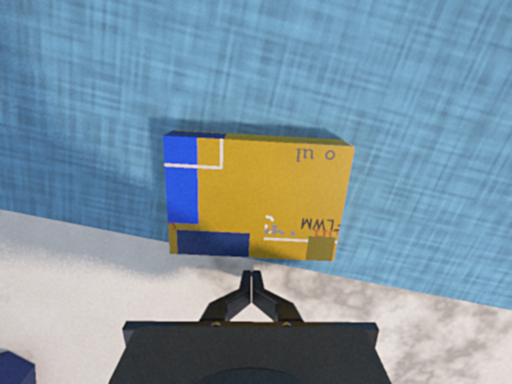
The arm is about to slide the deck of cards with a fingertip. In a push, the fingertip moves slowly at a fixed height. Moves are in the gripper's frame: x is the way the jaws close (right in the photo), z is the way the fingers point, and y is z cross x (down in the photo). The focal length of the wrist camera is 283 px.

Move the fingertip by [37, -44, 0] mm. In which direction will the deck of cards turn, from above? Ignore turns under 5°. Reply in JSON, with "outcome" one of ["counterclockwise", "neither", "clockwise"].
{"outcome": "counterclockwise"}

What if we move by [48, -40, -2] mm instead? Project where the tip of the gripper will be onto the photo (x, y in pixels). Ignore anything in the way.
[332, 226]

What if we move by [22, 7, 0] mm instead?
[284, 287]
